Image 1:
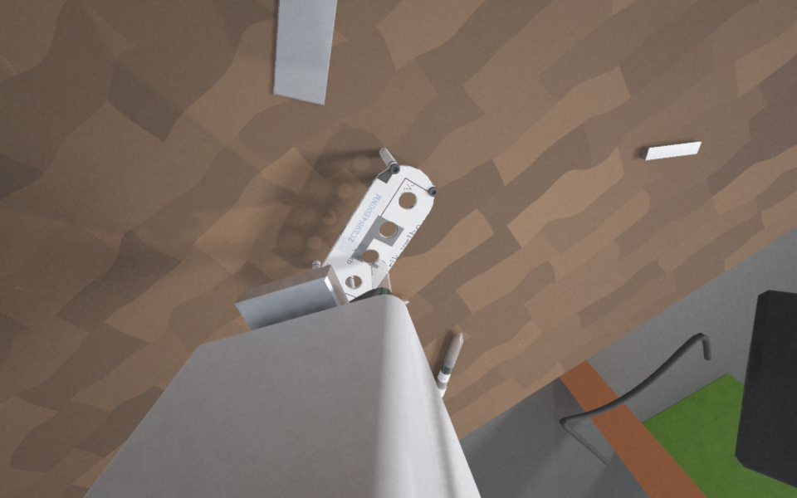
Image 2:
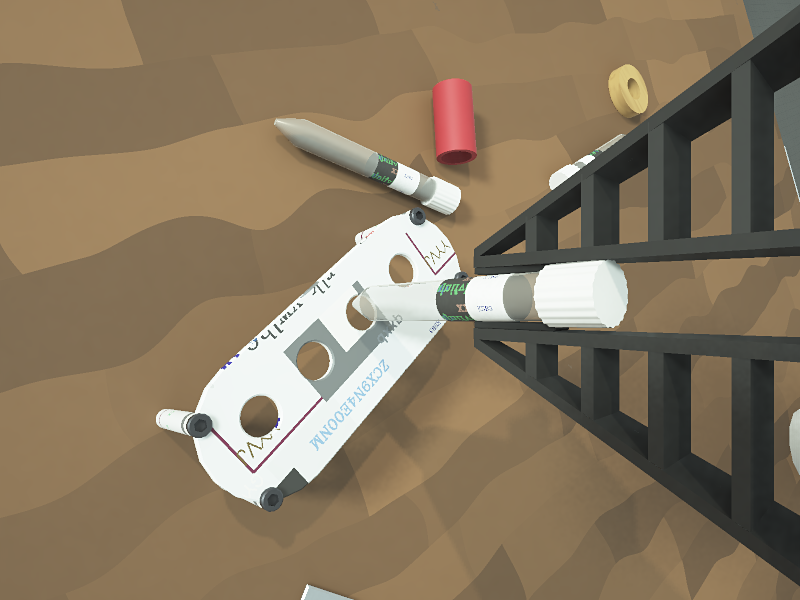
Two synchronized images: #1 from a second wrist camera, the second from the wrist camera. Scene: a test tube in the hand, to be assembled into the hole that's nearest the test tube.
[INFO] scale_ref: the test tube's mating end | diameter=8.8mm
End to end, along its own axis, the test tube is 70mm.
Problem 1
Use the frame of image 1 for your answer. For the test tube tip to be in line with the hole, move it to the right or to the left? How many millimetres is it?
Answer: left, 3.8 mm
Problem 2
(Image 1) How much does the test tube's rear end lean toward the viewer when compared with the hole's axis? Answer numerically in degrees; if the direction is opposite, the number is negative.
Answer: 5
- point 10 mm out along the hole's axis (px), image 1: [372, 267]
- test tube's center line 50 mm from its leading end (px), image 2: [509, 297]
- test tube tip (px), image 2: [355, 304]
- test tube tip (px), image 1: [378, 260]
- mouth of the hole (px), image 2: [362, 312]
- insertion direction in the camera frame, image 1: [-0.21, -0.49, 0.85]
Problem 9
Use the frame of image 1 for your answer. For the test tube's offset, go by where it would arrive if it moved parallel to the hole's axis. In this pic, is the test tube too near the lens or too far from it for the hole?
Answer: Too far
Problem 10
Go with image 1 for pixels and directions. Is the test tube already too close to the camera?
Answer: No
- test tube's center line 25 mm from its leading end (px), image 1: [381, 284]
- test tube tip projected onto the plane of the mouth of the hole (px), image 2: [350, 305]
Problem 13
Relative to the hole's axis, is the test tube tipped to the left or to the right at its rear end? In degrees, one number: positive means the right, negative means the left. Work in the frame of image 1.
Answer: -5
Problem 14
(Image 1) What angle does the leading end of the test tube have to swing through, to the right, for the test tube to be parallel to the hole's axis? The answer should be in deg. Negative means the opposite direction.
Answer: -5
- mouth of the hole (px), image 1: [370, 257]
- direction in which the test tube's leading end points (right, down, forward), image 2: [-0.65, 0.03, 0.76]
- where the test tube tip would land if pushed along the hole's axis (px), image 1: [377, 257]
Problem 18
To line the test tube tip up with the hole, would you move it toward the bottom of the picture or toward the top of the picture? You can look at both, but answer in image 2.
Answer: down
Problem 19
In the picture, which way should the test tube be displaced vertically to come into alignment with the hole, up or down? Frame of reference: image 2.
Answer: Down
